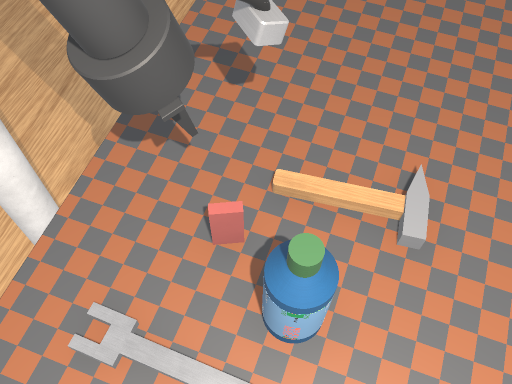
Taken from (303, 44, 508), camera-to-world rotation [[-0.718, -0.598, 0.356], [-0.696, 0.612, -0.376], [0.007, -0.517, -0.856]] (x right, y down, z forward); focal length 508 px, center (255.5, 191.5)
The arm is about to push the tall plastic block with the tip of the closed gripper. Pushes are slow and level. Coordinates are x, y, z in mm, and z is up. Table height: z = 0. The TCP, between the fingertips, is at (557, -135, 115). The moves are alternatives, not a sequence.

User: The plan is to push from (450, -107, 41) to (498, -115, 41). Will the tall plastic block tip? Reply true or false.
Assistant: true

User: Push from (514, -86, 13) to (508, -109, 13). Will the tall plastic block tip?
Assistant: No

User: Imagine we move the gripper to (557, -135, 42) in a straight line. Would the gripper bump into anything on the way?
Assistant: No.

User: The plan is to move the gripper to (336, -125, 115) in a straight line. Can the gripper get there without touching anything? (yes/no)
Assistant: no

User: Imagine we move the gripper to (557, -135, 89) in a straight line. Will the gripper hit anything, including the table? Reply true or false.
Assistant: false
